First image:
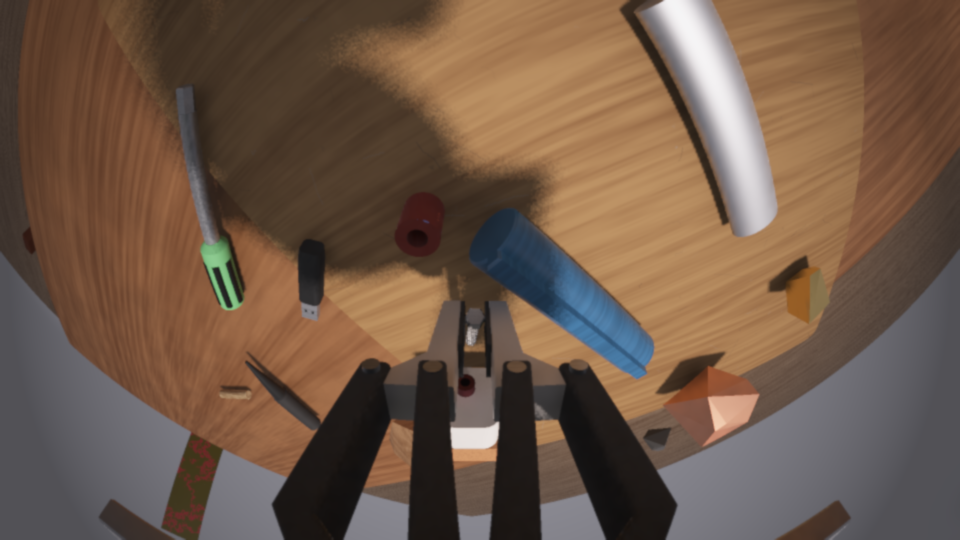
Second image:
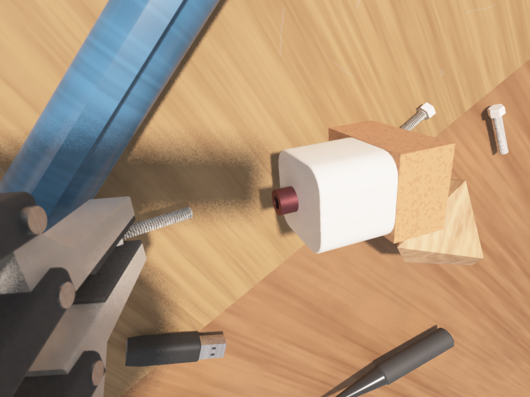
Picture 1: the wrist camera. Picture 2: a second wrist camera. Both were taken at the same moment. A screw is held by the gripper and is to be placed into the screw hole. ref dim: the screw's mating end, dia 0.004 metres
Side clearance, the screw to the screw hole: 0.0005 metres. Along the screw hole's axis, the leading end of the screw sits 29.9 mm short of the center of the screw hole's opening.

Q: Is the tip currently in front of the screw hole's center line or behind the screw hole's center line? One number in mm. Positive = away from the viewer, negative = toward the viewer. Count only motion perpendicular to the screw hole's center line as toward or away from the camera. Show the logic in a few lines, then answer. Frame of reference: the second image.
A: The second image: tip at (190, 212), screw hole at (276, 202)
The first image: tip at (470, 341), screw hole at (465, 382)
Let g be the gap along the axis, d the offset away from the second image's camera, and s the offset downward in the second image
s ≈ -3.2 mm
In the second image it looks 28.6 mm out along the axis: 0.95 g + 0.3 d = 28.6
In the first image it looks 16.6 mm out along the axis: 0.51 g + 0.79 d - 0.32 s = 16.6
Solving: g = 30.0 mm, d = 0.4 mm
Answer: 0.4
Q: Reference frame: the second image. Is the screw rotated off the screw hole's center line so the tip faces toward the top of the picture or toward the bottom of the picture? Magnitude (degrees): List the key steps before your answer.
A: Tip at (190, 212)
20 mm back along its center line: (129, 231)
If it were straight, that would be at (127, 226)
The difference has a component of 5.6 px toward the bottom of the picture
At about 3.25 px/mm, that's 5.6 / 3.25 = 1.7 mm
Its back end leans asin(1.7 / 20) = 5° that way, so its tip points toward the top of the picture
Answer: Up, 5°
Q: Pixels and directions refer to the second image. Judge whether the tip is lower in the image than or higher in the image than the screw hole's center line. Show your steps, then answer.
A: Tip at (190, 212), screw hole at (276, 202)
Gap along the axis ≈ 29.9 mm
Pushed straight in, it lands at (274, 193)
Its miss has a component of 9.1 px toward the top of the picture
Scale that way ≈ 2.82 px/mm
Offset = 9.1 / 2.82 = 3.2 mm
Answer: Higher
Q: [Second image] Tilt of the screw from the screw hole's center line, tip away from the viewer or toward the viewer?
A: Away
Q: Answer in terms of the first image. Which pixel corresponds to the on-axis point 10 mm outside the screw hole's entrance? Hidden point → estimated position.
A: (464, 370)
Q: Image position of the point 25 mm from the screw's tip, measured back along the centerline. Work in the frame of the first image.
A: (474, 318)
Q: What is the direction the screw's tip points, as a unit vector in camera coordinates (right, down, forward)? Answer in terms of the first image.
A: [-0.08, 0.50, 0.86]
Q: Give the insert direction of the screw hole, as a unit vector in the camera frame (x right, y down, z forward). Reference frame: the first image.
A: [-0.01, 0.76, 0.65]
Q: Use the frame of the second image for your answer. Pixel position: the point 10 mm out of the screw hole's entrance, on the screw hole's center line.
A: (249, 208)
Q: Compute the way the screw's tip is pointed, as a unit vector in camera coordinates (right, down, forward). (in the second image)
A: [0.78, -0.26, 0.57]
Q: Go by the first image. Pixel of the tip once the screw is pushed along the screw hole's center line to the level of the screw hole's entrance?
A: (471, 379)
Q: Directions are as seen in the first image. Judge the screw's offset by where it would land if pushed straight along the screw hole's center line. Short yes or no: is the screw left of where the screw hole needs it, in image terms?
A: No
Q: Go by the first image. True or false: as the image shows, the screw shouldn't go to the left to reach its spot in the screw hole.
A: False
